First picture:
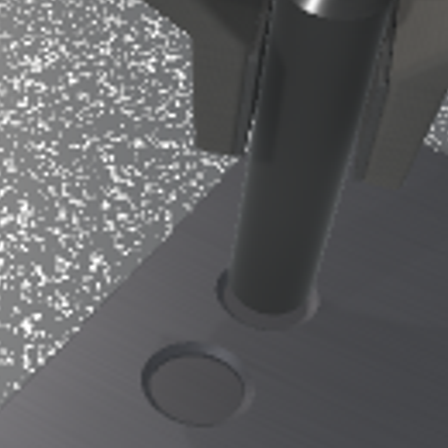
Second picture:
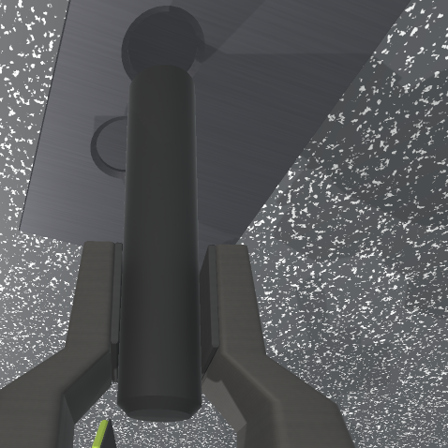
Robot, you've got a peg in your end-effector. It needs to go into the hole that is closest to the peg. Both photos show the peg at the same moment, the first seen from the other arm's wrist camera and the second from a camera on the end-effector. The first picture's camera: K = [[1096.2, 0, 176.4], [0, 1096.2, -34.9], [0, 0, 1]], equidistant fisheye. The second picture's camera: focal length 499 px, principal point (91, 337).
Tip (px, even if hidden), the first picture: (270, 283)
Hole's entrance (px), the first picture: (267, 293)
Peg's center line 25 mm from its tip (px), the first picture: (287, 208)
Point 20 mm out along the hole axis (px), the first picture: (285, 217)
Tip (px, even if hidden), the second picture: (161, 86)
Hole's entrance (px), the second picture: (162, 52)
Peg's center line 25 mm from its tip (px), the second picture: (160, 170)
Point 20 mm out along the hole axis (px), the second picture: (164, 94)
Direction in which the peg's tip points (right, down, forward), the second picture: [0.05, -0.94, 0.34]
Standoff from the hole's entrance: 7 mm
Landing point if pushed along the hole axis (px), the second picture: (160, 71)
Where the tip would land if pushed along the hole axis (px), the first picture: (263, 309)
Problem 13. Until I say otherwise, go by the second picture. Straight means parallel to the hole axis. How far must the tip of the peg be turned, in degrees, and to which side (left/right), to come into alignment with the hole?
2.0 degrees, left
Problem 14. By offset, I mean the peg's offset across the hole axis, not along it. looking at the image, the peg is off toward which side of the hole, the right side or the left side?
the left side
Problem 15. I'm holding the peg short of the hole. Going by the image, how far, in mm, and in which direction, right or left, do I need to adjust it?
1 mm, right
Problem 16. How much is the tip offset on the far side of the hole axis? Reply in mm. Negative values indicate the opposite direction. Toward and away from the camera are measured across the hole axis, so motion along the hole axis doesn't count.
5
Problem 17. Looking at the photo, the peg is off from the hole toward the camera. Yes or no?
No
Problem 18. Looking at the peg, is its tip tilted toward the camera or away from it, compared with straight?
toward
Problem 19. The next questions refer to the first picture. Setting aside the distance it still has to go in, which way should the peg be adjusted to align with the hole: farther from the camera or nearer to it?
Farther
